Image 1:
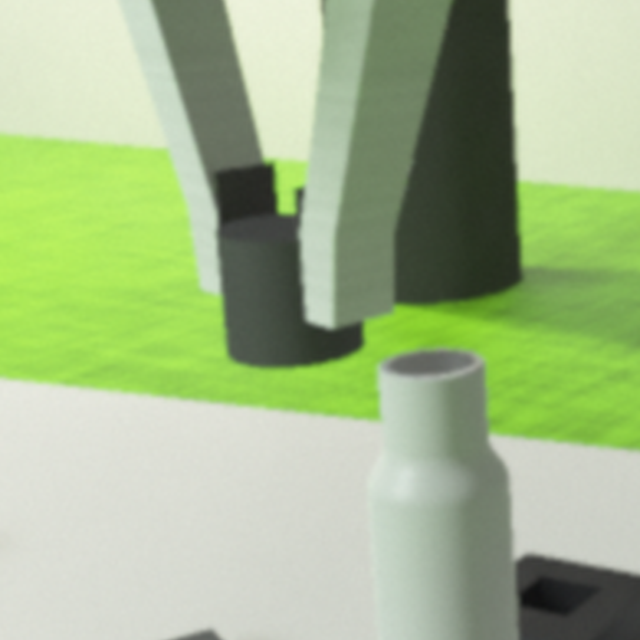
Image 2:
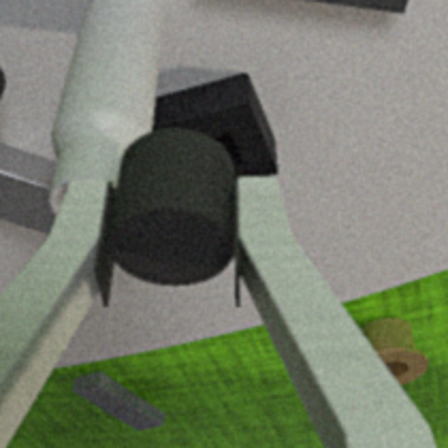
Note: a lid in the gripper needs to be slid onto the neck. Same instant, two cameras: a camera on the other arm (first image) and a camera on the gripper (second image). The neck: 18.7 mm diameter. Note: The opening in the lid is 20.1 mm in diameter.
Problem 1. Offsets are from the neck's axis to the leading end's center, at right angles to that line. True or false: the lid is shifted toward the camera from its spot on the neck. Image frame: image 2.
True
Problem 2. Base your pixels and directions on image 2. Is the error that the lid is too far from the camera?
No
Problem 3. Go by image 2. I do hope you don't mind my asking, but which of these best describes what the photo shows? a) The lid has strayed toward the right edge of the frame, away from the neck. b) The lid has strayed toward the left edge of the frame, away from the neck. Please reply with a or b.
a
